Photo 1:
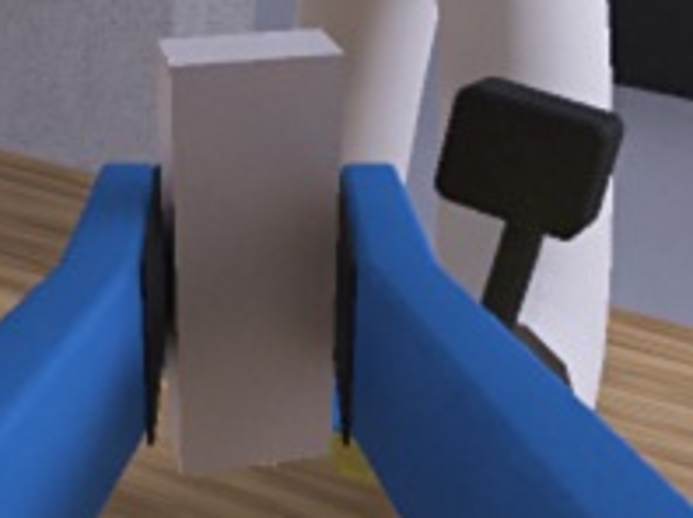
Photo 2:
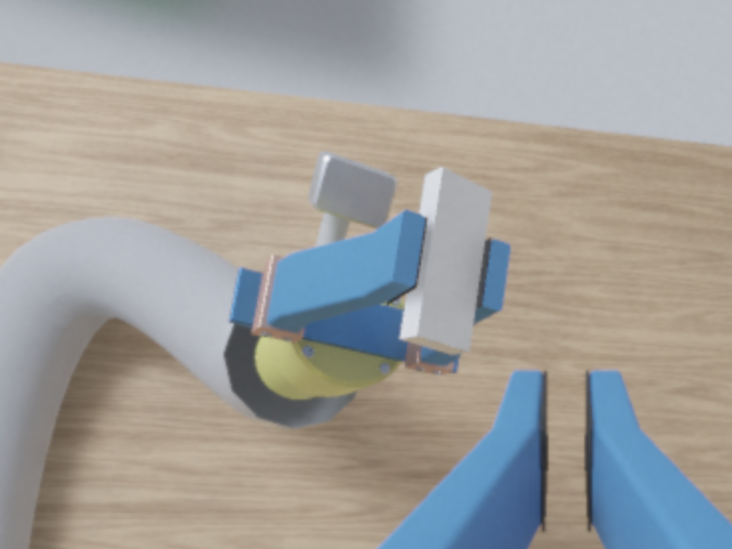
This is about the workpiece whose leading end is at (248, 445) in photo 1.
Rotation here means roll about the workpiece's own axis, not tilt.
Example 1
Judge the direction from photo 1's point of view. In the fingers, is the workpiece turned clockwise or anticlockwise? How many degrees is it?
13° anticlockwise
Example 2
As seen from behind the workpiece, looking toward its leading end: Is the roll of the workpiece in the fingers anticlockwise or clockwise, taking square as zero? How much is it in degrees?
13° anticlockwise
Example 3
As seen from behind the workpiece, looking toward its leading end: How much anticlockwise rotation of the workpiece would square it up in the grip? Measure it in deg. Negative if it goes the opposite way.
-13
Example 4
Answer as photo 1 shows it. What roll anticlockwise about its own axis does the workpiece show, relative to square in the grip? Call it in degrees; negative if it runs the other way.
13
